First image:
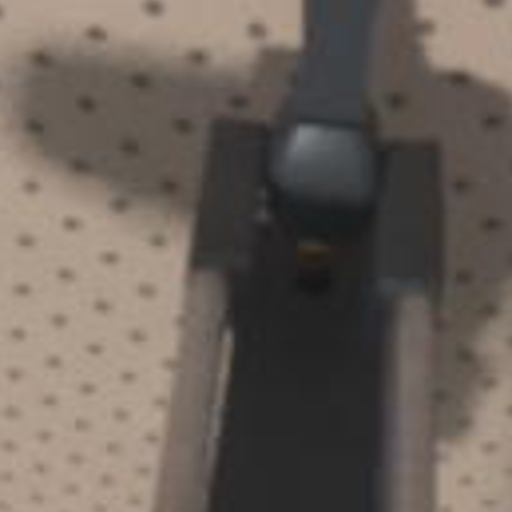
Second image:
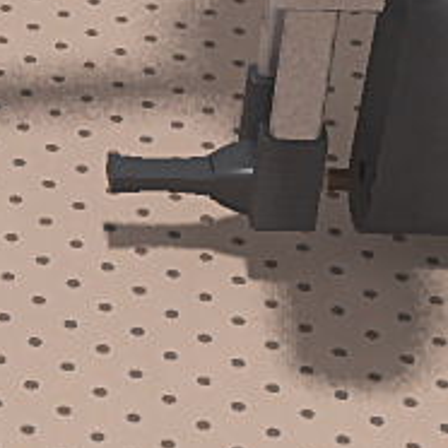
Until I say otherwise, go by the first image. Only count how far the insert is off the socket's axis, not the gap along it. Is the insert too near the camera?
No

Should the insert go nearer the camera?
Yes

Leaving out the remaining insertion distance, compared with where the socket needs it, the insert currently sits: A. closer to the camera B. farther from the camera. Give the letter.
B

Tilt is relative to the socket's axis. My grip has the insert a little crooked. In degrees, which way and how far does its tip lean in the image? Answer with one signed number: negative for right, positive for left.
-2°

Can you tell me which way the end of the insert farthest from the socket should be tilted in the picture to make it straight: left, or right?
Right

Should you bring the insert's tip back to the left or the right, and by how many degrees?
The left, 2°
